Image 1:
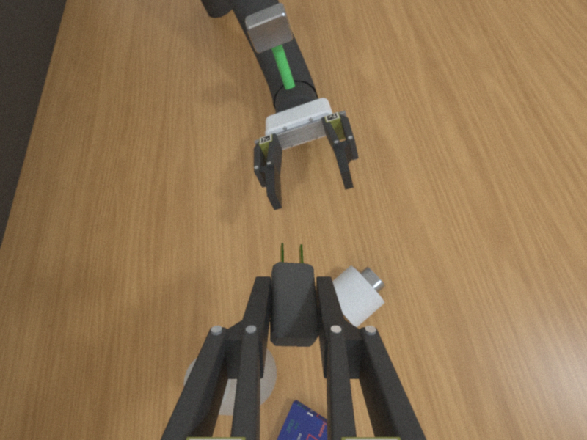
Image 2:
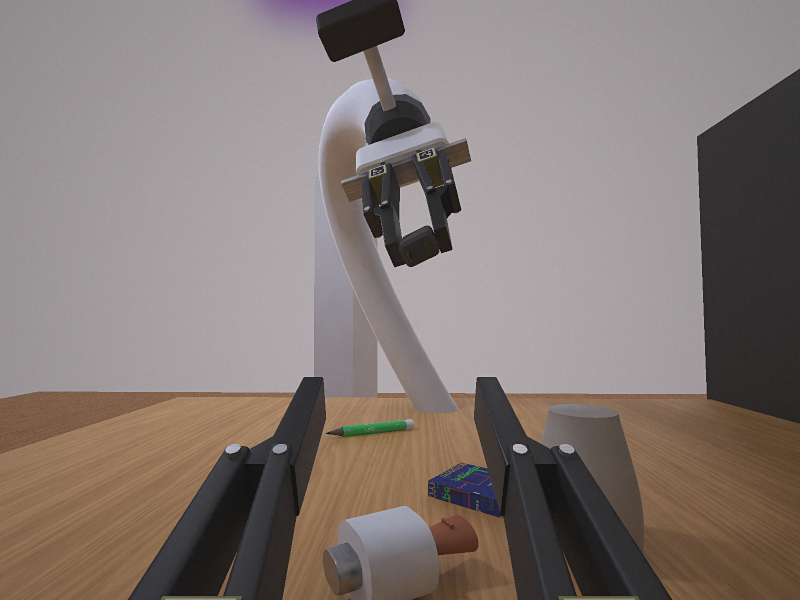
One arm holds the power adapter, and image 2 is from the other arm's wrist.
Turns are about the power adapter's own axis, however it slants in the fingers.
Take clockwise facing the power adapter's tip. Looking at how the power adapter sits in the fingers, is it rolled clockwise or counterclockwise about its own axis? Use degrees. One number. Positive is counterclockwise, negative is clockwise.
9

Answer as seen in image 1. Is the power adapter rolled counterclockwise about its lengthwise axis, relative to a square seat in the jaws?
No
